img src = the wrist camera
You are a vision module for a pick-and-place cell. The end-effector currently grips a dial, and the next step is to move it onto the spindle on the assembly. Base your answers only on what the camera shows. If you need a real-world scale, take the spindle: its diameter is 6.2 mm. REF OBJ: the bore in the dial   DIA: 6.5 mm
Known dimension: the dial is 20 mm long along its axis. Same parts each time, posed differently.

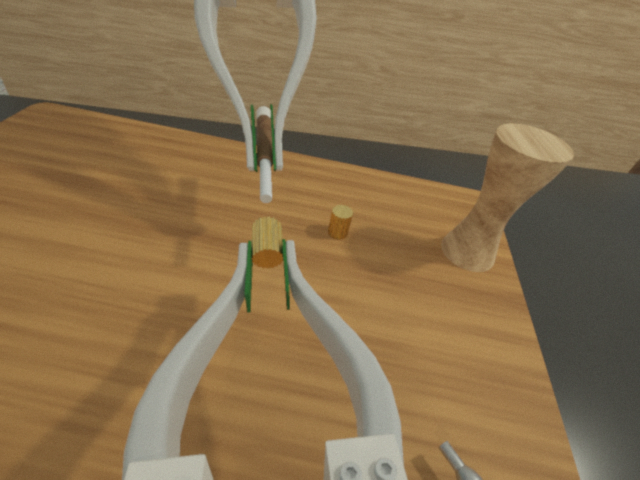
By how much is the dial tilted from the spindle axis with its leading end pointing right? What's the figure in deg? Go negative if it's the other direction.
0
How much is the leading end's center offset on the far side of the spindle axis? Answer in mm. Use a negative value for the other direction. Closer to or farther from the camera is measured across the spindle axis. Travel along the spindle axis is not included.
0.0
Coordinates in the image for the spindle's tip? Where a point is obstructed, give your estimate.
[266, 198]

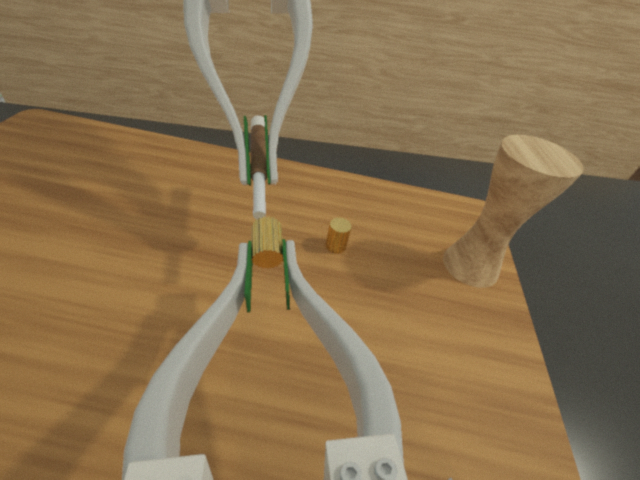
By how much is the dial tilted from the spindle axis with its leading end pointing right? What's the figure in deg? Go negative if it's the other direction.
0
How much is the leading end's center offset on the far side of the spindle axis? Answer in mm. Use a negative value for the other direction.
+0.5
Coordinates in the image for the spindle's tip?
[259, 215]

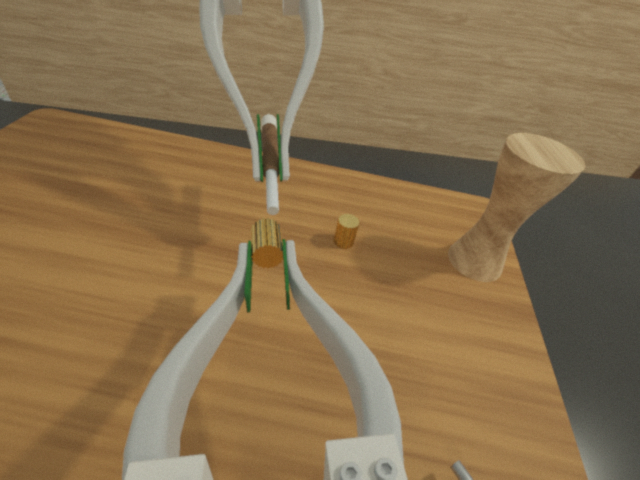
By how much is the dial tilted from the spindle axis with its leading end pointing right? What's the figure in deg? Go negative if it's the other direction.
-1
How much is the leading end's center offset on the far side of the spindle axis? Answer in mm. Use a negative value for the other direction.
+0.4
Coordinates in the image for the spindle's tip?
[272, 210]

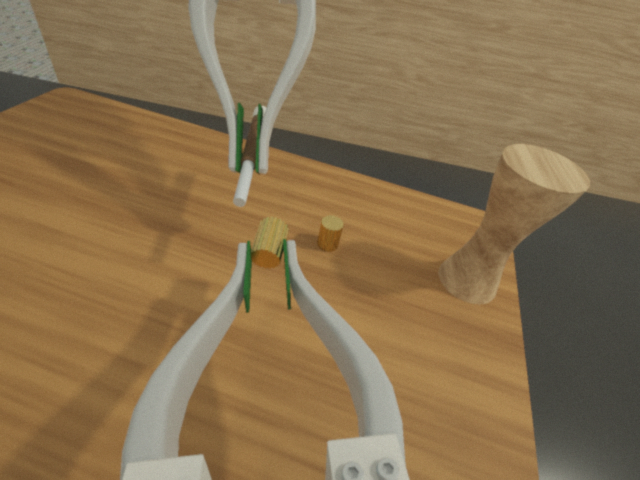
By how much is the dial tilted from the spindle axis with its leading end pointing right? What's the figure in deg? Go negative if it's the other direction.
+6
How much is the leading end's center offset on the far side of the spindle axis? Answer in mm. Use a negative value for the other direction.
+1.2
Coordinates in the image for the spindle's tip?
[239, 202]

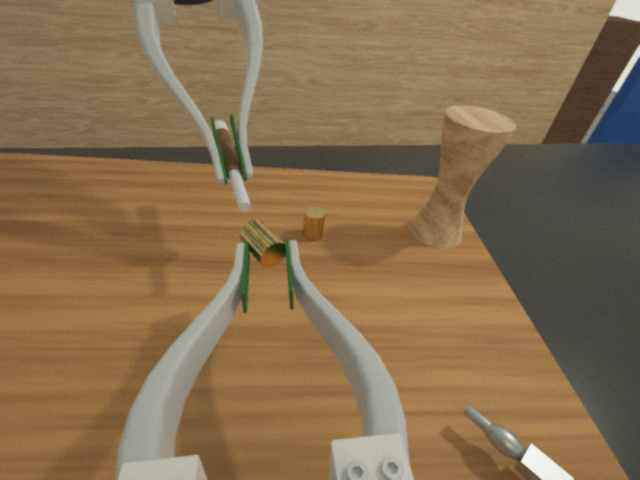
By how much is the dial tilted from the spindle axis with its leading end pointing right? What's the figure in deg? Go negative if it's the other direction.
-18
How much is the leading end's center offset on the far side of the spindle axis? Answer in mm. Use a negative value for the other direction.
+2.2
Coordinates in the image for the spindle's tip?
[245, 207]

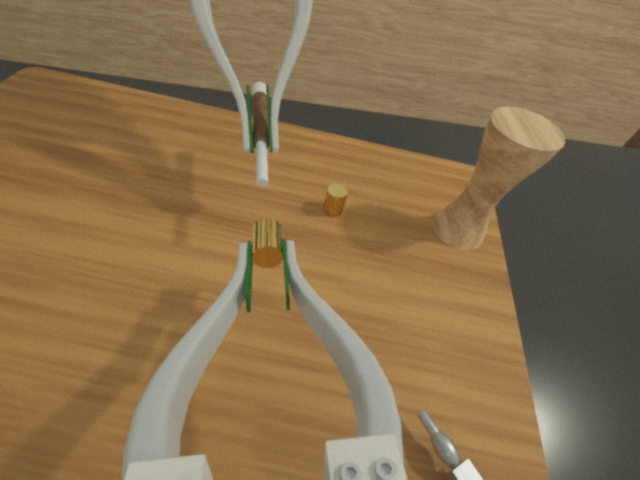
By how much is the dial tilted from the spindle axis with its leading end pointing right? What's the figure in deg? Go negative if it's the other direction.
+1
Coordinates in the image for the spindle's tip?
[262, 183]

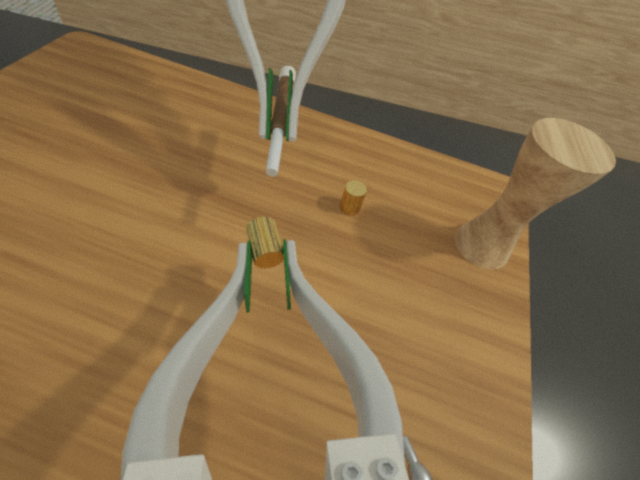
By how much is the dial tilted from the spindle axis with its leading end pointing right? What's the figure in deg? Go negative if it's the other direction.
-19
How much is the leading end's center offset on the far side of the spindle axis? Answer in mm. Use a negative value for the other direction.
+5.3
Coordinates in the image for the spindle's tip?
[271, 172]

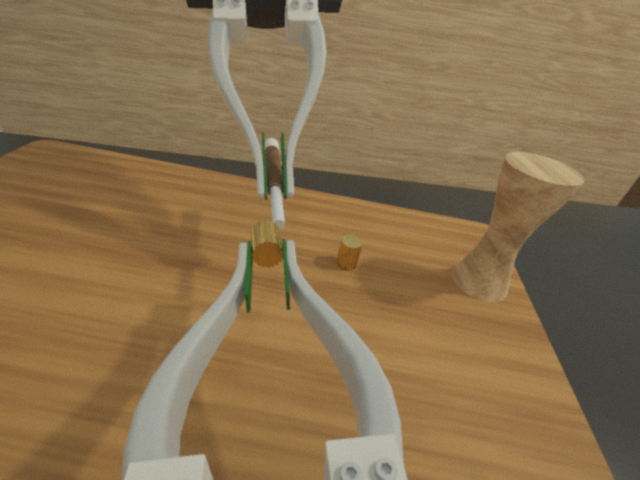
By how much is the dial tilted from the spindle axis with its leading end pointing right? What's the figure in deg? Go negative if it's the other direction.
-2
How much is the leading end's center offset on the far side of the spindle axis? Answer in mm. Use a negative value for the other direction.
+0.6
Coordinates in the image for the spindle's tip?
[278, 224]
